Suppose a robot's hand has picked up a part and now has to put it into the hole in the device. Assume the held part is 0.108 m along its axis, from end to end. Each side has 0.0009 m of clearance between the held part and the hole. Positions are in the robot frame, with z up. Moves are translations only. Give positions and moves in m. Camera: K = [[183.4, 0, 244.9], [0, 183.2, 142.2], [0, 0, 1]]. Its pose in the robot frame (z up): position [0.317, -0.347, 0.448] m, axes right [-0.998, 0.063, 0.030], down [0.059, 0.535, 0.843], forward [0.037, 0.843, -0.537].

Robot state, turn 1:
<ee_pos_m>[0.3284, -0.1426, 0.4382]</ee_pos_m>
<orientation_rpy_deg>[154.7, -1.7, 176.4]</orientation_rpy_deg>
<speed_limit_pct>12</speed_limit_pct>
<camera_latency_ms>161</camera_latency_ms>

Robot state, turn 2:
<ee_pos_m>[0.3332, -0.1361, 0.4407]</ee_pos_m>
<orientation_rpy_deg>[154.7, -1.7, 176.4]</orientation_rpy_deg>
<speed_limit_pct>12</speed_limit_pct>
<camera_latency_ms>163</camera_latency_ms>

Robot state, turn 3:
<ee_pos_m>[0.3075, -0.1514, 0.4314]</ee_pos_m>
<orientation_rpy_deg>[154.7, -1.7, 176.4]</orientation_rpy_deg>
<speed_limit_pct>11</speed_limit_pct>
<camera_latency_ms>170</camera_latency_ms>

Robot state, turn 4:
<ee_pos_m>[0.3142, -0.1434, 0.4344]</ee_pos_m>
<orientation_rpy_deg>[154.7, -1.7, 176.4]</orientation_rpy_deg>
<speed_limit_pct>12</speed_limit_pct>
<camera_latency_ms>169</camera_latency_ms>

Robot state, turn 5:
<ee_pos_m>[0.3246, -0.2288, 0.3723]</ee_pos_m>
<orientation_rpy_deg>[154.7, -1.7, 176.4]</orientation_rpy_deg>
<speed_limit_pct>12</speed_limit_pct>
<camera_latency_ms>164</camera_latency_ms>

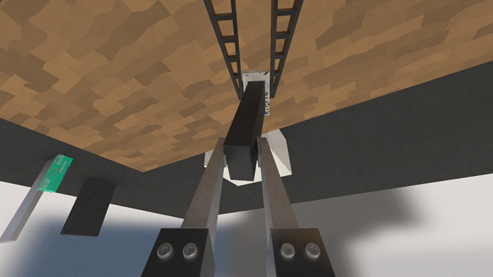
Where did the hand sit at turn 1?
[0.3284, -0.1426, 0.4382]
